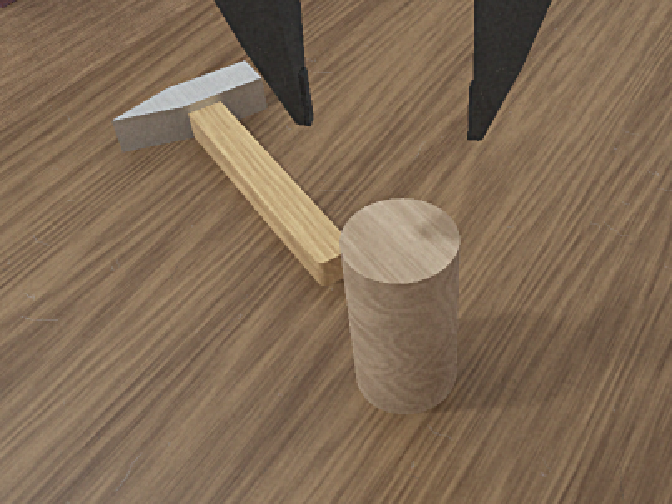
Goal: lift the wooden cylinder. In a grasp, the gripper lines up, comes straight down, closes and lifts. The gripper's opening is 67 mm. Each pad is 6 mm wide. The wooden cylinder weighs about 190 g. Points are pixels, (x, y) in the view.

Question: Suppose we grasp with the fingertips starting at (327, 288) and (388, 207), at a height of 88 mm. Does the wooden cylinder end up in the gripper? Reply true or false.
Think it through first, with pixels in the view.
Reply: Way in: clear.
The fingers overlap it by 24 mm from their tips.
They meet a corner or a slope.
That's too steep for friction to hold.
Answer: false
